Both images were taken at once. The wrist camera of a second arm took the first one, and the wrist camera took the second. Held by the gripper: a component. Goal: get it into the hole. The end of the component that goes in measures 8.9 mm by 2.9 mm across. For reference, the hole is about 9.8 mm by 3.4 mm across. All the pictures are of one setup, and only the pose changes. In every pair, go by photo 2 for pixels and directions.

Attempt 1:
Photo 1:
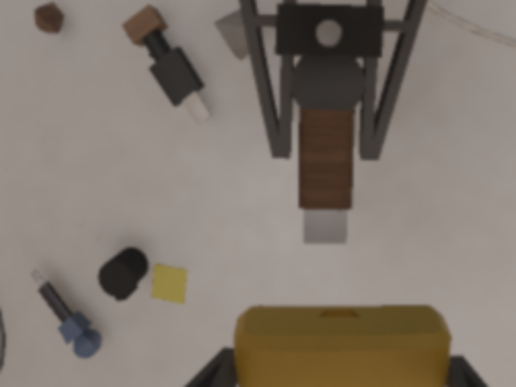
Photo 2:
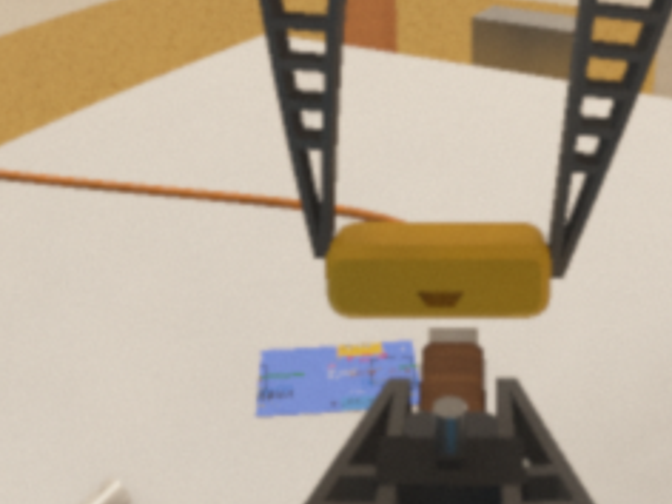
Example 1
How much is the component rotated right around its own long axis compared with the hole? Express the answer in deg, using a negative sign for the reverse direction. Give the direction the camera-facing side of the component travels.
+2
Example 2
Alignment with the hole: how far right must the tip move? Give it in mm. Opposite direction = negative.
-3.0
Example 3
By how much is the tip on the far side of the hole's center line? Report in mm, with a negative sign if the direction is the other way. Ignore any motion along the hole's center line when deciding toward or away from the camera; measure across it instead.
-1.8
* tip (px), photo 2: [453, 333]
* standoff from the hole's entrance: 18.2 mm

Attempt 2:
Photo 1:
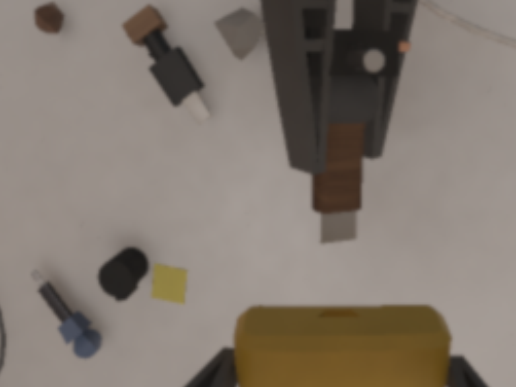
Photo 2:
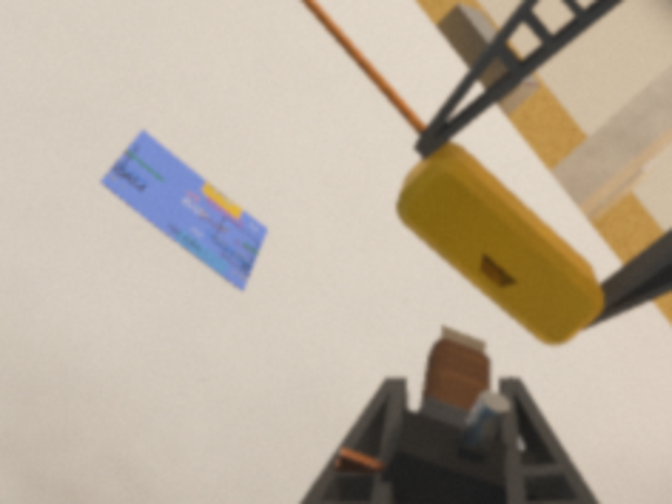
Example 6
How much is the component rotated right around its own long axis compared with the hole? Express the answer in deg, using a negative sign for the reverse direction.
-20
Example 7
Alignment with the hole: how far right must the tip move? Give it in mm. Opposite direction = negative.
+6.9
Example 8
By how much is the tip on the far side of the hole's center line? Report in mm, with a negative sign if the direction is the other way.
+7.6
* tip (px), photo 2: [461, 339]
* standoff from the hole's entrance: 13.5 mm

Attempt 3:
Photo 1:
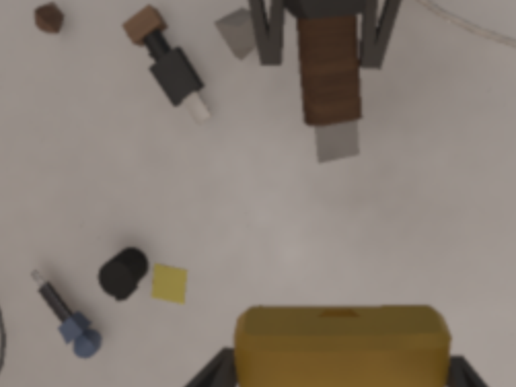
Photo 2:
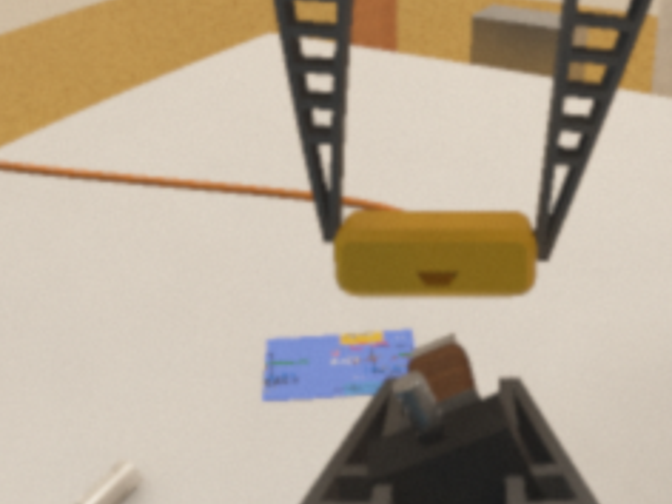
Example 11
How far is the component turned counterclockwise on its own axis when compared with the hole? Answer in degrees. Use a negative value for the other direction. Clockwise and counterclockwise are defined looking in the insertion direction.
+21
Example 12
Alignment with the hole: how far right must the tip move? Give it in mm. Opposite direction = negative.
-1.0
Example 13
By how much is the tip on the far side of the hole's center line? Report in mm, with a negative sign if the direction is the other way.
-2.1
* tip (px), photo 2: [435, 347]
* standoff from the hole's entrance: 36.4 mm

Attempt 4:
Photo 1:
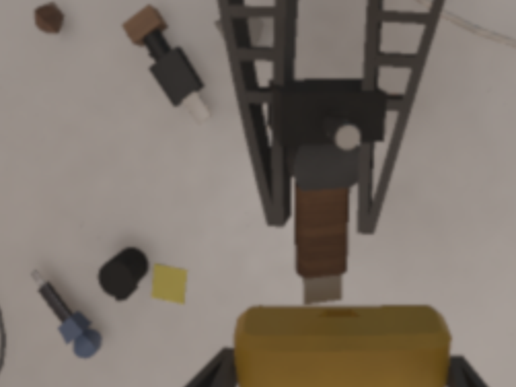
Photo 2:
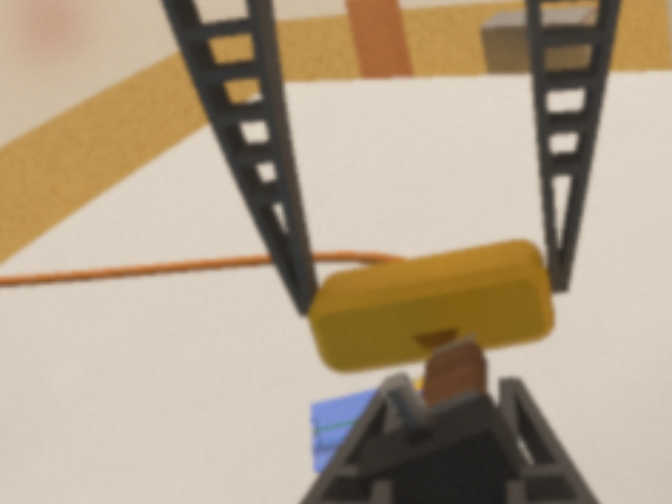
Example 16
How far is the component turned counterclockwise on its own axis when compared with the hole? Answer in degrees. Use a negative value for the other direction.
+14
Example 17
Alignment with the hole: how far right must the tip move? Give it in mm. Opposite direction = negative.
-4.0
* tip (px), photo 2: [457, 346]
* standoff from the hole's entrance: 3.2 mm

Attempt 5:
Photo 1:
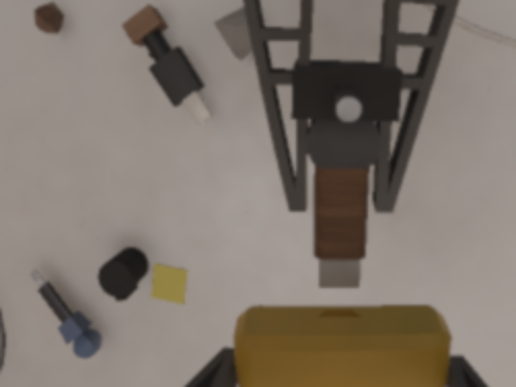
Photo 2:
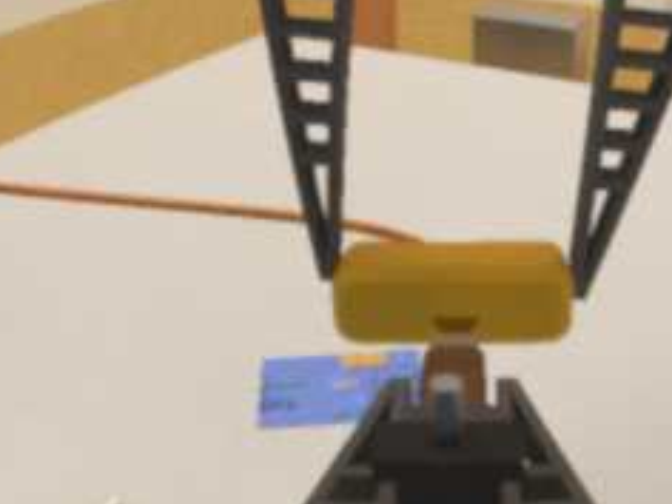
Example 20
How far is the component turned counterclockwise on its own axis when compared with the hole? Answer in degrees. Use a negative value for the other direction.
0
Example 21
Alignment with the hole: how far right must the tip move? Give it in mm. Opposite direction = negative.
0.0
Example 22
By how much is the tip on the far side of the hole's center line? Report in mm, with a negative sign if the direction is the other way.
0.0
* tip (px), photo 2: [455, 342]
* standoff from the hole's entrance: 7.3 mm

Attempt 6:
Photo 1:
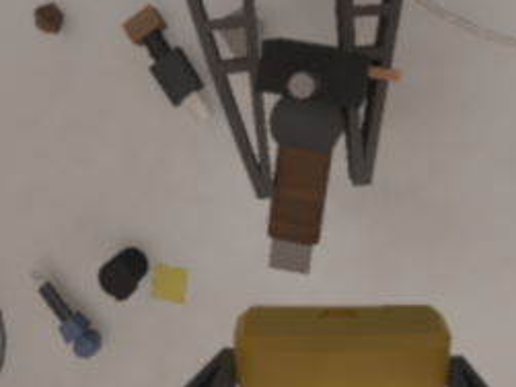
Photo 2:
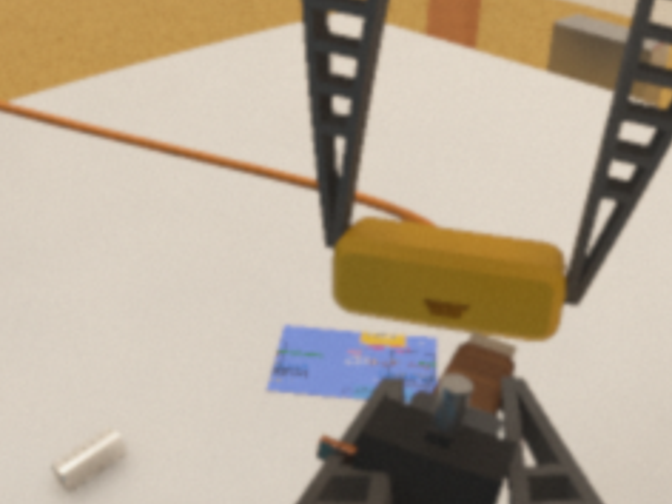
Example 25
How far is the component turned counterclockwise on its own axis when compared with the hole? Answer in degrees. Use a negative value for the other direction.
-8
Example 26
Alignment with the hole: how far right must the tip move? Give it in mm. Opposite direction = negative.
-10.7
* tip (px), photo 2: [493, 345]
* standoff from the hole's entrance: 10.9 mm
